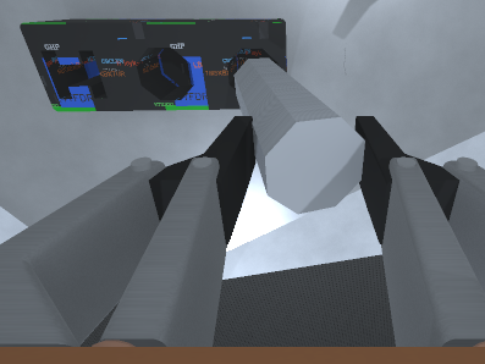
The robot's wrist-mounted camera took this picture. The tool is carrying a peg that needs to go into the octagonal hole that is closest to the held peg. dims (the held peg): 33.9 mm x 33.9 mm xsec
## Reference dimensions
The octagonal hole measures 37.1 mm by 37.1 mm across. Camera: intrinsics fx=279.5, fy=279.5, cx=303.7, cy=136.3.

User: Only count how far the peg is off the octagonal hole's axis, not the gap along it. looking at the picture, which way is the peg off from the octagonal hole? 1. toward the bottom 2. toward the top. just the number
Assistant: 1

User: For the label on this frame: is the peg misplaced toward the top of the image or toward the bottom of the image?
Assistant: Bottom

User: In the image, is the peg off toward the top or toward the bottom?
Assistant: Bottom

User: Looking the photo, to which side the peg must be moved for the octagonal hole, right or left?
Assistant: Left

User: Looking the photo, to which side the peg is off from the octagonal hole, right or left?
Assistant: Right

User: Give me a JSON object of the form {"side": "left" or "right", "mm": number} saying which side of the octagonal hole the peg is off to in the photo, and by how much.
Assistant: {"side": "right", "mm": 7}

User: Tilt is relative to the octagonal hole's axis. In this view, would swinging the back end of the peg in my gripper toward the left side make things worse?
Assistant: No

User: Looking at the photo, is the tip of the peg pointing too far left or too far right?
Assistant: It's pointing too far left.

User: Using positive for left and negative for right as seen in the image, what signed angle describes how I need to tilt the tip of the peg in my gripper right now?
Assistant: -15°
